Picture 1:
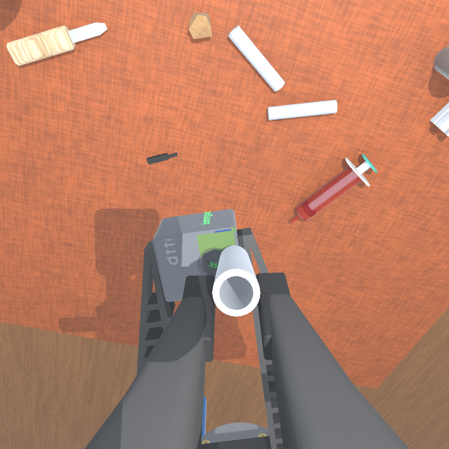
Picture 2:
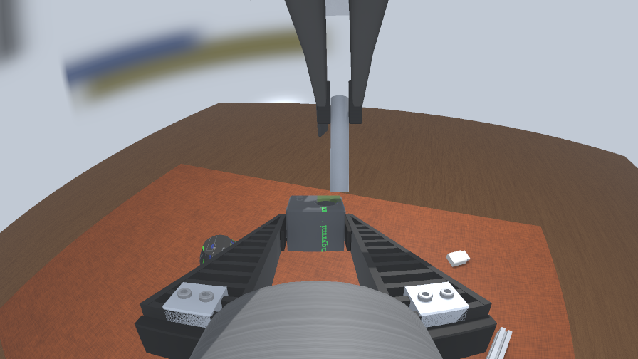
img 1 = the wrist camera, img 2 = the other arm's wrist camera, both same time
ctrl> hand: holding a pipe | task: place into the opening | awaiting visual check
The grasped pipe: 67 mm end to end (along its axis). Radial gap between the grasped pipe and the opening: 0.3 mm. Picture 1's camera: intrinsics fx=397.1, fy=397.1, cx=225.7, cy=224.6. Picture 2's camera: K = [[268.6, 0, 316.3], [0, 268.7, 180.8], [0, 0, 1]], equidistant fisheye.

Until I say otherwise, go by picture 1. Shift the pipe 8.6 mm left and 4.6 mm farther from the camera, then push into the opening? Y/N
No. Swing the pipe's back end 17° farther from the camera, pivoting on its leading end. Then make that move, and guide it straight in.
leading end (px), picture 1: [234, 260]
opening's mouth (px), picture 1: [214, 264]
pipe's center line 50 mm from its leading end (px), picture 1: [235, 281]
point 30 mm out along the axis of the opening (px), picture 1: [213, 297]
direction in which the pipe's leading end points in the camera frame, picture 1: [0.01, -0.04, 1.00]
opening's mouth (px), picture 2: [326, 201]
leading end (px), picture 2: [339, 191]
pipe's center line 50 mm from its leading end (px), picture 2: [339, 120]
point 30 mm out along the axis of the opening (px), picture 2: [326, 157]
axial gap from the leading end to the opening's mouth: 6.1 mm
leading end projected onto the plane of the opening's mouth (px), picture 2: [339, 200]
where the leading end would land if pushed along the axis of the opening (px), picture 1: [233, 254]
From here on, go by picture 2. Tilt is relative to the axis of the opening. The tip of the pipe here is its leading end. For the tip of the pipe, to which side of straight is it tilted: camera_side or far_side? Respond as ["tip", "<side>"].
["tip", "camera_side"]
